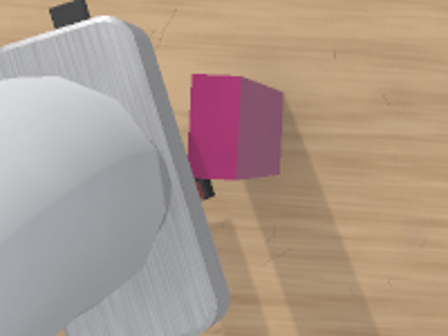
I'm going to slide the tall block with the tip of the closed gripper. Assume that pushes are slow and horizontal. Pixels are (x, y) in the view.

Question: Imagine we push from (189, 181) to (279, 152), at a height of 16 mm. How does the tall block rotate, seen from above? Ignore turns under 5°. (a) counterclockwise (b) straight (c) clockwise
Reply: a

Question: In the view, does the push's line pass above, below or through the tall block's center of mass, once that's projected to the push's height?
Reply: Below it

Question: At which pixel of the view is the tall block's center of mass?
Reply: (240, 130)

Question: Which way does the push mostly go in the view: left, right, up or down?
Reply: right
